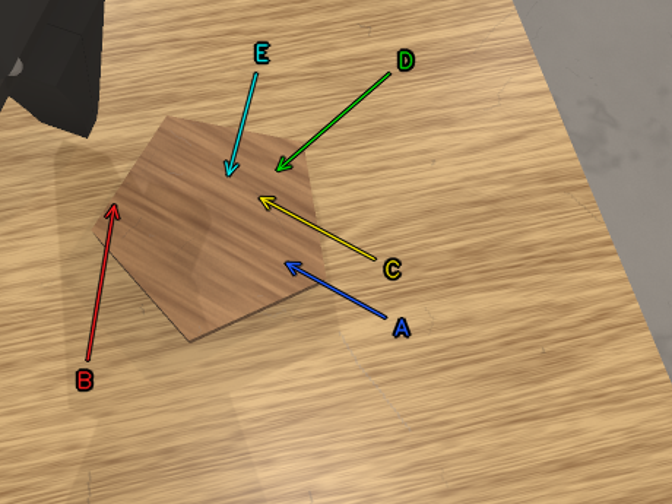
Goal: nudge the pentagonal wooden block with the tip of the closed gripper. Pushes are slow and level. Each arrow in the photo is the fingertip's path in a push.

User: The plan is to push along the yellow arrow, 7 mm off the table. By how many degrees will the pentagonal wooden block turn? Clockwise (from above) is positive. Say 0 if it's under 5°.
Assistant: -18
